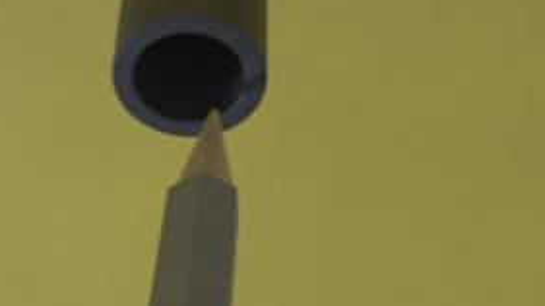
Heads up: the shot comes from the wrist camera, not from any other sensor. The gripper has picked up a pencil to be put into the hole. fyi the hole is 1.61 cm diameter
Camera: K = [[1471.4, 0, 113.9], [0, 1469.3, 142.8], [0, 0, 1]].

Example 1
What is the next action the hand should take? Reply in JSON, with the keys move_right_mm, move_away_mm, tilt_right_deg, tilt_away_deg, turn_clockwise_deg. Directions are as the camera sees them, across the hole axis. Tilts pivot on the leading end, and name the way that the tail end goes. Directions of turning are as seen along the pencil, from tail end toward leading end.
{"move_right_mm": -3.9, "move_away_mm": -4.2, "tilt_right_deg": 2, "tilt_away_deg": 10, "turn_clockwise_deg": 0}
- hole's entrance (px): (189, 79)
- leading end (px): (214, 112)
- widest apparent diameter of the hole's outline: 113 px
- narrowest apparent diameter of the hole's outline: 89 px
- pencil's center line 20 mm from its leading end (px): (205, 186)
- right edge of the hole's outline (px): (245, 82)
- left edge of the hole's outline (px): (132, 76)
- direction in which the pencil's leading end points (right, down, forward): [0.12, -0.51, 0.86]
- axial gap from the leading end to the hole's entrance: 1.9 mm
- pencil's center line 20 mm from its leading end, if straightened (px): (209, 207)
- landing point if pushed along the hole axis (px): (214, 104)
